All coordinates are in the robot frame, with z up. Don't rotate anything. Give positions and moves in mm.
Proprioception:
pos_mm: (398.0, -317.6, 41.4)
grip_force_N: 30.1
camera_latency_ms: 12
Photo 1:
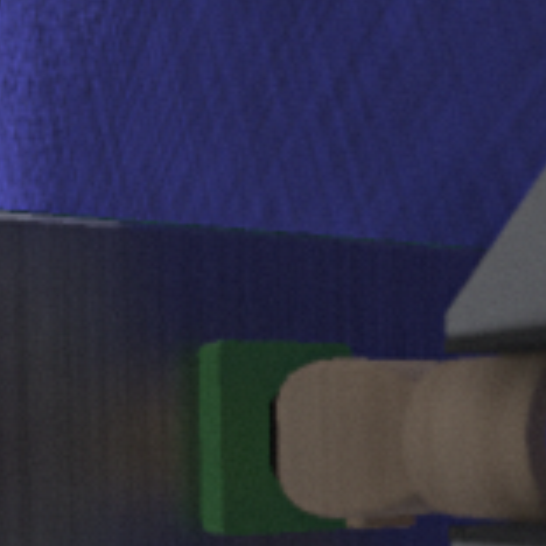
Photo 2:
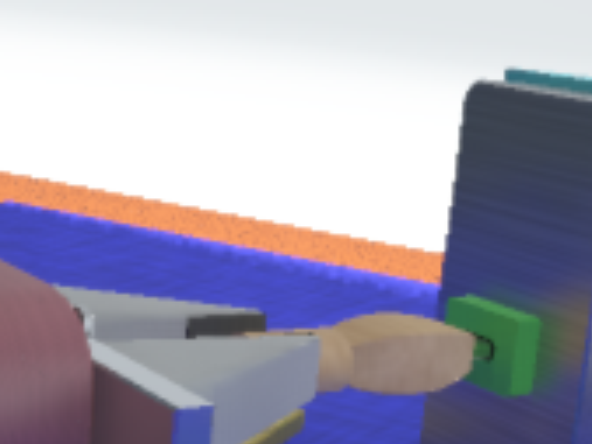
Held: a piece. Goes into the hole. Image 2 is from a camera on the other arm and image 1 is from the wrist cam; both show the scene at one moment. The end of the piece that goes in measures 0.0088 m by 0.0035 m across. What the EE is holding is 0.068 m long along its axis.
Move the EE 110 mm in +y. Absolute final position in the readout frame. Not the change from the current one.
(398.0, -207.6, 41.4)
